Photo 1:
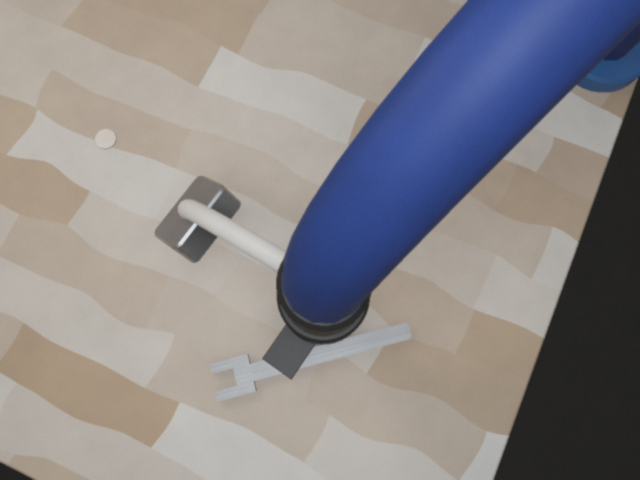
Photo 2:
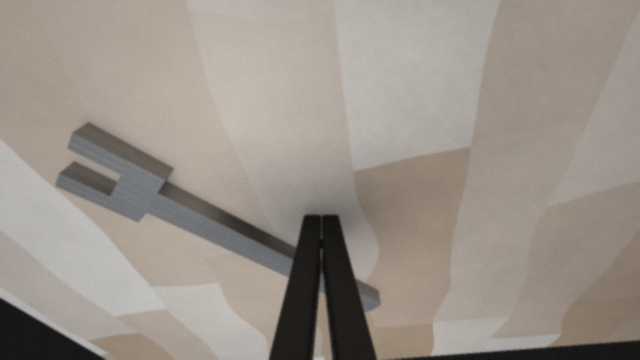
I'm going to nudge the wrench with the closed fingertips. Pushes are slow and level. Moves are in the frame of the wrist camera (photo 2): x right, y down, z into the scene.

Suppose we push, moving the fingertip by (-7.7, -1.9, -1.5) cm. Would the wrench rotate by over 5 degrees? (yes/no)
yes

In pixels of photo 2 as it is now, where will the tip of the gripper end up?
(148, 193)

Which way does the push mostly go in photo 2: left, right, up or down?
left
